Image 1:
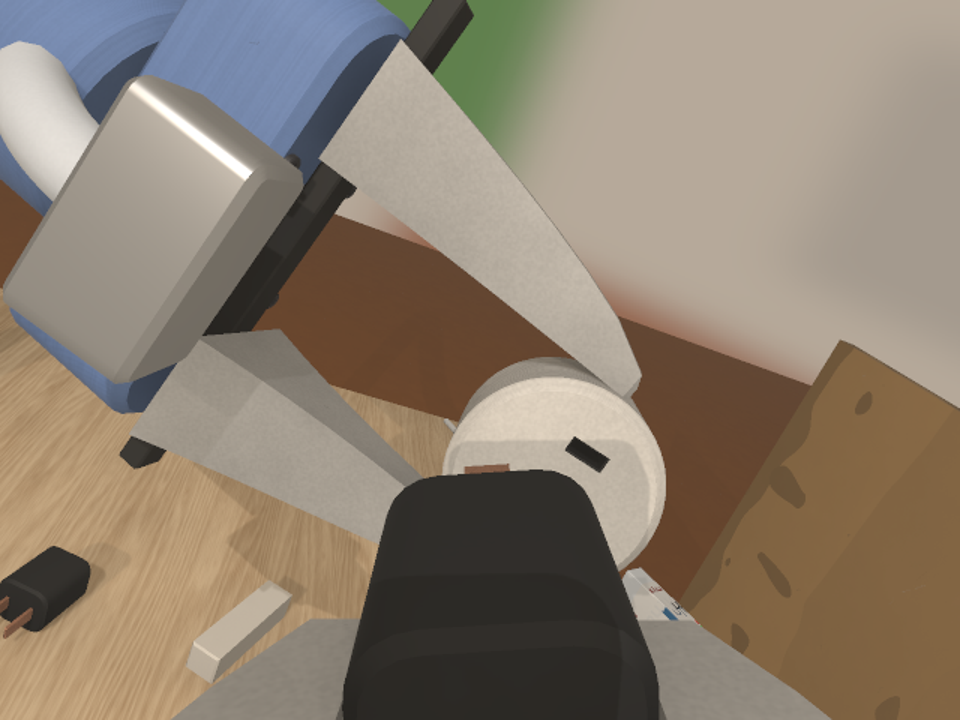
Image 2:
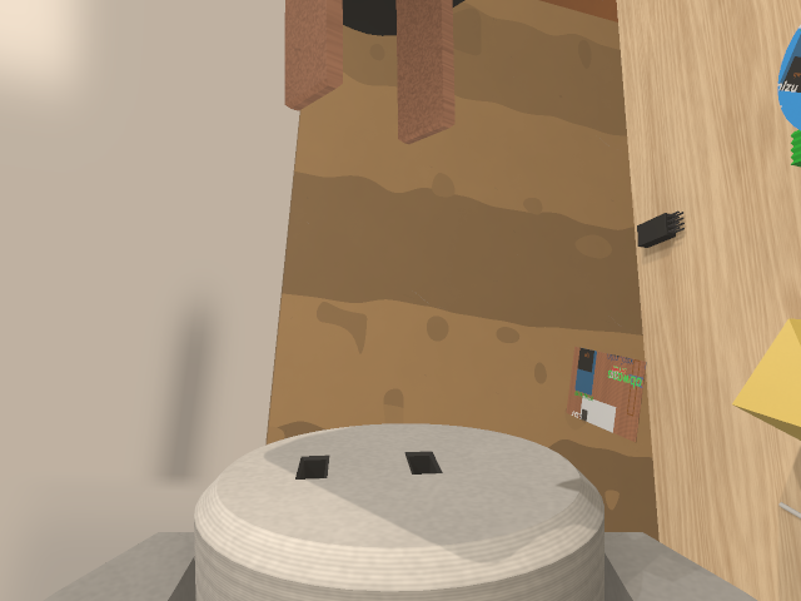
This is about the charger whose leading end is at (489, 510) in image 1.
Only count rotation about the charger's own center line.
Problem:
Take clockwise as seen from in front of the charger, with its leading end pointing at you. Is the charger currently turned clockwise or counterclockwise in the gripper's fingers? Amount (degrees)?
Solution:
clockwise, 3°
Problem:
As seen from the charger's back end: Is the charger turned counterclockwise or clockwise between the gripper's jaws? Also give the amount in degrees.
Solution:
counterclockwise, 3°
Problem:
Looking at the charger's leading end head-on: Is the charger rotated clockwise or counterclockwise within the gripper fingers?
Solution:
clockwise
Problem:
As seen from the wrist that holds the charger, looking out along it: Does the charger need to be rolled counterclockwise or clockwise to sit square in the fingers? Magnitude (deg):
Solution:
clockwise, 3°
